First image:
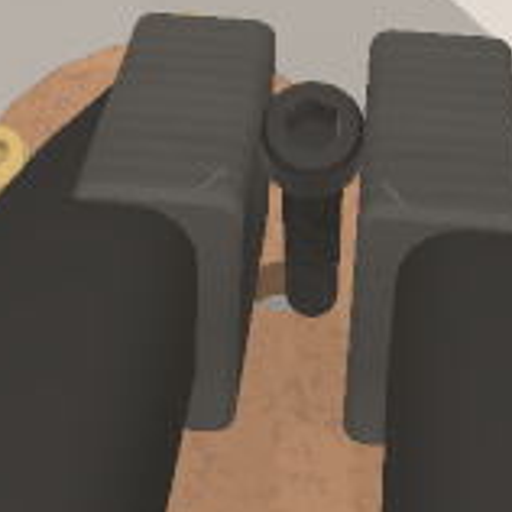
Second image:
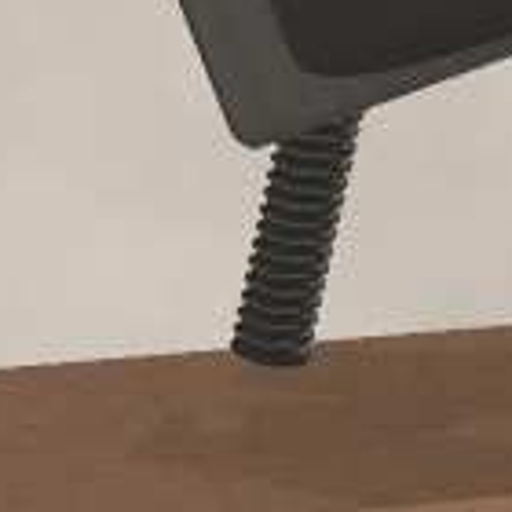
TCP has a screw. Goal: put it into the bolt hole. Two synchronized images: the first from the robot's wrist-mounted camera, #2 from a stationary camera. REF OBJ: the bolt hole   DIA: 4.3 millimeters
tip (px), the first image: (311, 292)
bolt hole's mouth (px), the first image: (279, 286)
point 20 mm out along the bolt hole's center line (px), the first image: (277, 135)
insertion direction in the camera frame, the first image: [-0.01, 0.65, 0.76]
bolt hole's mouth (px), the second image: (210, 419)
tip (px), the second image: (268, 355)
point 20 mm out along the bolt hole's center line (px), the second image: (222, 8)
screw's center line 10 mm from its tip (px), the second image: (312, 159)
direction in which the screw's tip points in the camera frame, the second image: [-0.25, 0.94, 0.22]
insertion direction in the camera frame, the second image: [-0.07, 0.98, 0.21]
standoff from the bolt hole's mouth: 2.8 mm
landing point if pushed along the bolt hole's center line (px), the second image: (266, 411)
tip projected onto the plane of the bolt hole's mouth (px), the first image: (311, 311)
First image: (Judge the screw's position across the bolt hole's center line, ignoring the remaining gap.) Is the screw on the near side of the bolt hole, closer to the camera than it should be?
Yes
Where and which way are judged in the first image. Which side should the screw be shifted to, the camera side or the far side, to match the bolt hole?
The far side, 2.2 mm.
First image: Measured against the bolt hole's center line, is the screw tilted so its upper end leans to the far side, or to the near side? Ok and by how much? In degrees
near side, 11°
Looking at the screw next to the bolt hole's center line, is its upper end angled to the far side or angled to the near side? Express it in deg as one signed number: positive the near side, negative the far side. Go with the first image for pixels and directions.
11
